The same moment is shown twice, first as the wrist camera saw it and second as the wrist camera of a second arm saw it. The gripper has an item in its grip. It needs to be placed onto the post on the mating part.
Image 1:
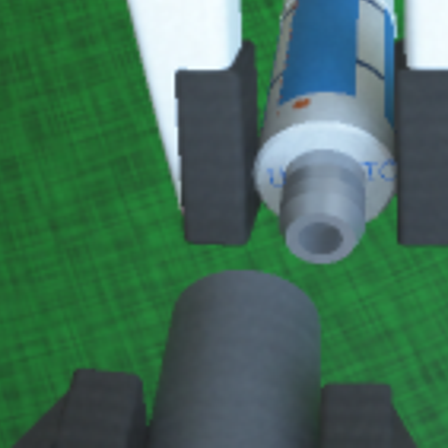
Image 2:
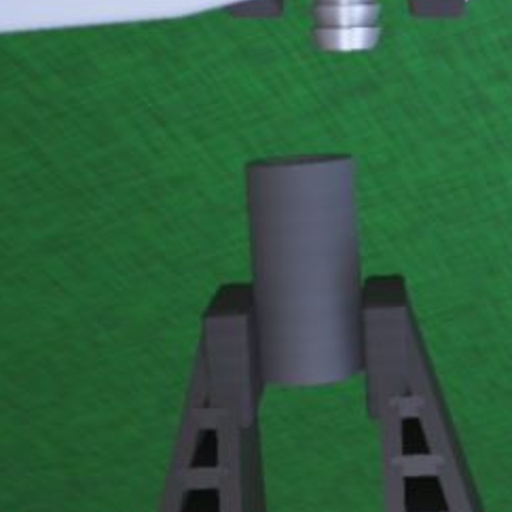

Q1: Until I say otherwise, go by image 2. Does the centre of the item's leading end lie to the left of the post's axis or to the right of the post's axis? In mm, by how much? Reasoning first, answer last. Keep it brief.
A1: Leading end at (298, 158), post at (345, 47)
Gap along the axis ≈ 15.2 mm
Pushed straight on, it lands at (295, 48)
Its miss has a component of 49.7 px to the left
Scale that way ≈ 7.35 px/mm
Offset = 49.7 / 7.35 = 6.8 mm
Answer: 6.8 mm left
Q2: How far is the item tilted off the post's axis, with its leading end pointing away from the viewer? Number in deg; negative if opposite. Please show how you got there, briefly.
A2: Leading end at (298, 158)
20 mm back along its center line: (308, 302)
If it were straight, that would be at (302, 299)
The difference has a component of 3.3 px toward the viewer
At about 2.07 px/mm, that's 3.3 / 2.07 = 1.6 mm
Its rear end leans asin(1.6 / 20) = 5° that way, so its leading end points away from the viewer
Answer: 5
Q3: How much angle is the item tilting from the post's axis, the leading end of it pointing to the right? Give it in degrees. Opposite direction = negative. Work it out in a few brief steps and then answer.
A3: Leading end at (298, 158)
20 mm back along its center line: (308, 302)
If it were straight, that would be at (302, 299)
The difference has a component of 6.5 px to the right
At about 7.24 px/mm, that's 6.5 / 7.24 = 0.9 mm
Its rear end leans asin(0.9 / 20) = 3° that way, so its leading end points to the left
Answer: -3
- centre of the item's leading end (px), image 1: (246, 322)
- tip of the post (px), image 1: (320, 238)
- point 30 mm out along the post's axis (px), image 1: (304, 424)
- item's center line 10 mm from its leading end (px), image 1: (240, 382)
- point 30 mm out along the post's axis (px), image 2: (350, 262)
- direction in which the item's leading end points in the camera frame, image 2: [-0.07, -1.00, -0.02]
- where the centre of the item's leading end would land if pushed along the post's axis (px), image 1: (260, 237)
